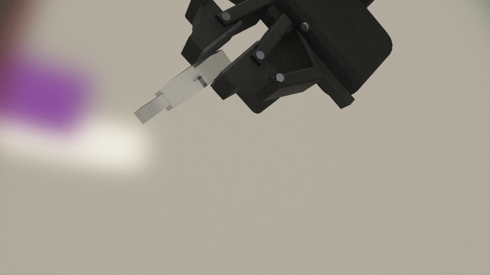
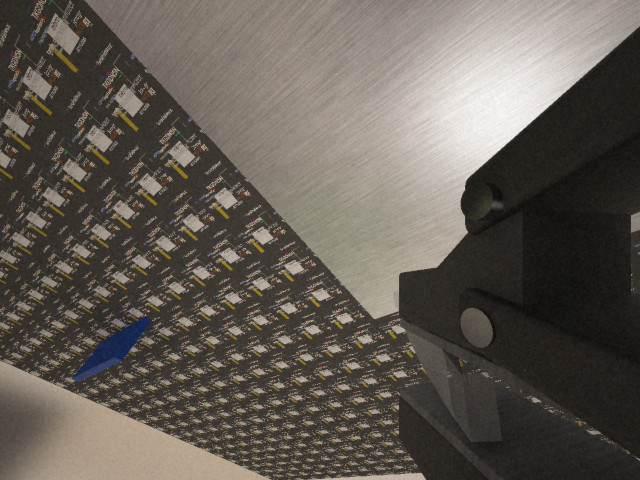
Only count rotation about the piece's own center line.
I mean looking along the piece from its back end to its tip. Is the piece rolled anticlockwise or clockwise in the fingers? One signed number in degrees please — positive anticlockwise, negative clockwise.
8
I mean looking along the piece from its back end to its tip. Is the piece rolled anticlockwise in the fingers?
Yes
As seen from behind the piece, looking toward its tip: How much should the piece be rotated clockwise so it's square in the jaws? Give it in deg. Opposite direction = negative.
8
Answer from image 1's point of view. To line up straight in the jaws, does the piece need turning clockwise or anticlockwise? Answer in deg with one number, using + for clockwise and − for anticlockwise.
-8
